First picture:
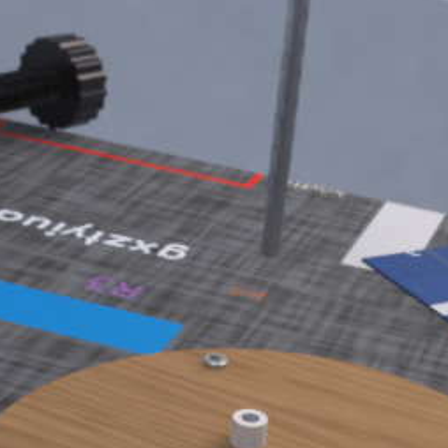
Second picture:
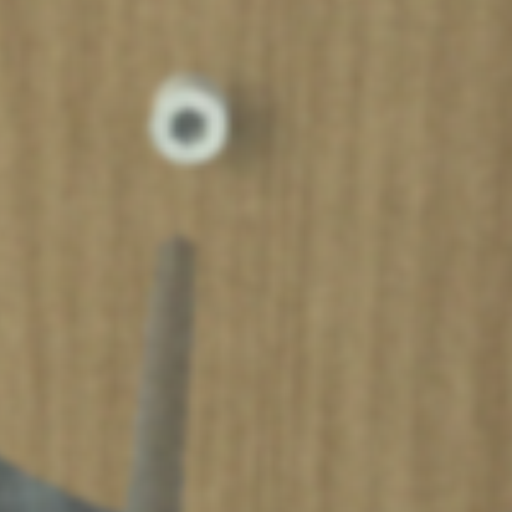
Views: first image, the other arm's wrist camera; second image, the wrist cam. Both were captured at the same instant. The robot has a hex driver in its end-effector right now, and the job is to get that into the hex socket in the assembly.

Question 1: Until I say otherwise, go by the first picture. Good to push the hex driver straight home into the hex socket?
Yes. It's lined up and straight, so guide it straight in.
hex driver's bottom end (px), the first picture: (269,254)
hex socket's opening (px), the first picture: (250,417)
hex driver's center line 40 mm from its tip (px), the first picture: (294,45)
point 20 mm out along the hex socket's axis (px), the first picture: (260,327)
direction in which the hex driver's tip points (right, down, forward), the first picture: [-0.13, 0.89, 0.43]
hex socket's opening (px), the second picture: (188,126)
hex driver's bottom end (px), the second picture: (177,253)
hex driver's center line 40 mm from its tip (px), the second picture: (160,439)
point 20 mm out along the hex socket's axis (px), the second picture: (182,195)
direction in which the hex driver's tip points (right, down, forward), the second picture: [0.01, -0.51, 0.86]
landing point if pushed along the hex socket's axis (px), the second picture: (188,126)
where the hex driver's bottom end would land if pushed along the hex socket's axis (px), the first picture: (250,417)
